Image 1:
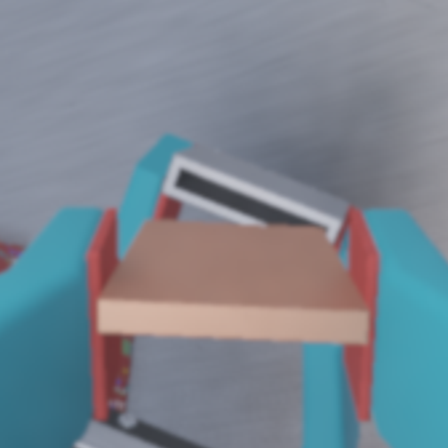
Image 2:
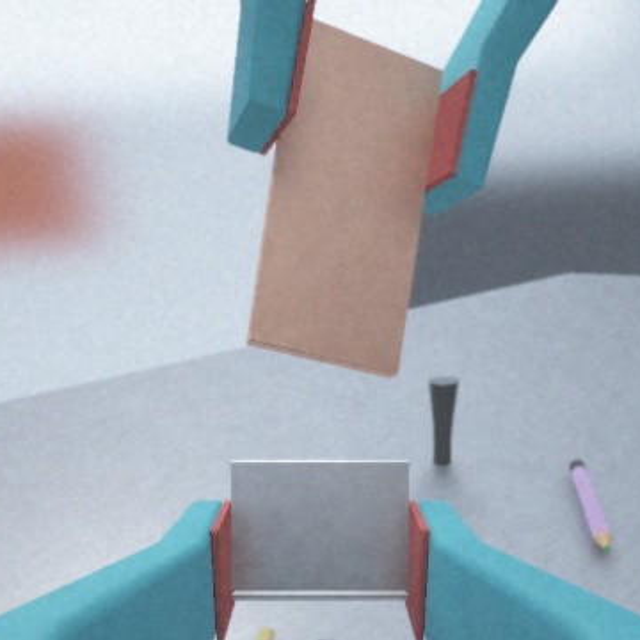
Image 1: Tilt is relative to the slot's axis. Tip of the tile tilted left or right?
Left
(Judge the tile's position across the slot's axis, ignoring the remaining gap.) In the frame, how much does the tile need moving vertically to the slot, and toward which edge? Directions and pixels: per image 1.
2.5 mm, toward the top edge
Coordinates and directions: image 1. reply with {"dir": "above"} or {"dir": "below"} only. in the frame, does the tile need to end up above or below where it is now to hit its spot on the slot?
{"dir": "above"}
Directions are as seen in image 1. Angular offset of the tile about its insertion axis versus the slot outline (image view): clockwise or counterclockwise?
counterclockwise
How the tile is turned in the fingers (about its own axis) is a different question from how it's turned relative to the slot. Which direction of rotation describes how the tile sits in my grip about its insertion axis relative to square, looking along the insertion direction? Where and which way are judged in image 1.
Clockwise
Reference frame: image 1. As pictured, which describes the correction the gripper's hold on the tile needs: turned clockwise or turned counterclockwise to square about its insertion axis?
It needs to be turned counterclockwise.
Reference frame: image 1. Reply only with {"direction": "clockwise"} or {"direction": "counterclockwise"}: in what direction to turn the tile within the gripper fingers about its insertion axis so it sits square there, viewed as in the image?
{"direction": "counterclockwise"}
